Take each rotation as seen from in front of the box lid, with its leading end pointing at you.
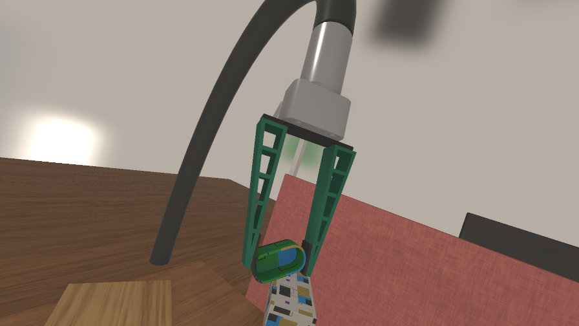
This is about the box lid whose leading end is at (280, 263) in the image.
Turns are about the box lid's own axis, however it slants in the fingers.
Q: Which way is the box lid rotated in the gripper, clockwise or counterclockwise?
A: Counterclockwise
